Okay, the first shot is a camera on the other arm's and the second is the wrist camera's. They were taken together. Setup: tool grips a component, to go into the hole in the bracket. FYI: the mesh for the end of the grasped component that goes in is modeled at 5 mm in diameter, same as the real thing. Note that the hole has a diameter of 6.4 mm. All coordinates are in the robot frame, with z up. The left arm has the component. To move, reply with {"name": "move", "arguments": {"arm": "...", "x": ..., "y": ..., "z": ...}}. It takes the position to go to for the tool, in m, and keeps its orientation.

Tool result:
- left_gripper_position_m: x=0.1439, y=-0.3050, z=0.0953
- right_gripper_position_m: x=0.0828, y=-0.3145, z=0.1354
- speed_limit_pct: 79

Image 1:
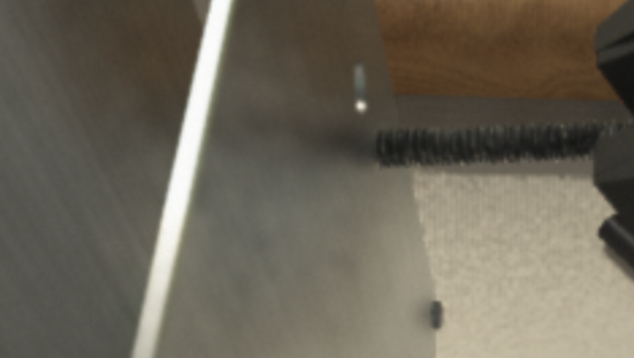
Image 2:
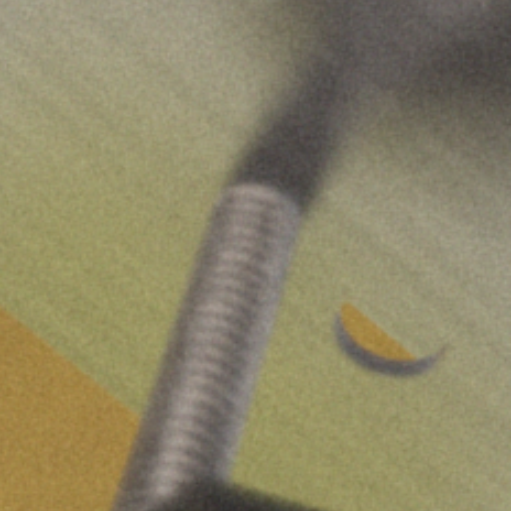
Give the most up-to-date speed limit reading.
79%

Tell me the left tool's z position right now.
0.0953
